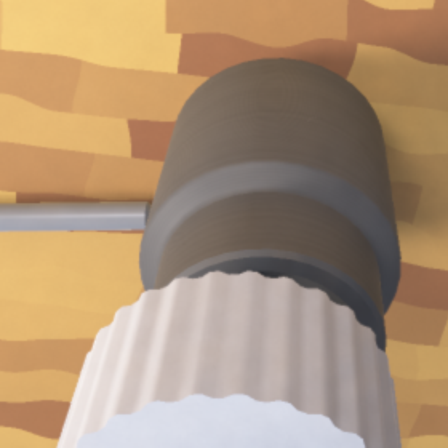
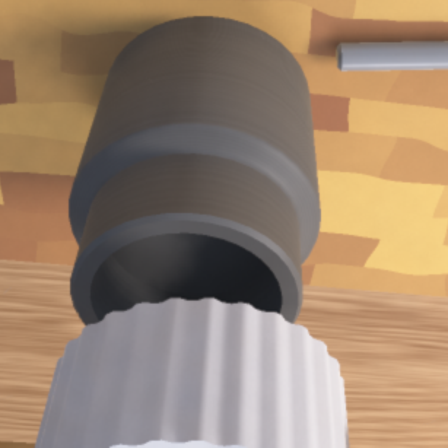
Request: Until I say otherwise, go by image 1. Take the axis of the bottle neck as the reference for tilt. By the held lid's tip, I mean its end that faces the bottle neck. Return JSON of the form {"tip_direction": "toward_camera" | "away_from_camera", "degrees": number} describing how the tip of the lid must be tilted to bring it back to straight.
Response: {"tip_direction": "toward_camera", "degrees": 2}
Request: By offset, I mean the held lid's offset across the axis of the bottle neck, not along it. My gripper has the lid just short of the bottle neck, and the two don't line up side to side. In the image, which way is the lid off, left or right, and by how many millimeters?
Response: Left, 4.0 mm
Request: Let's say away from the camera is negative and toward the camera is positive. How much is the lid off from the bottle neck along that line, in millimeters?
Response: +5.4 mm
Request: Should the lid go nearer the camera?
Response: No
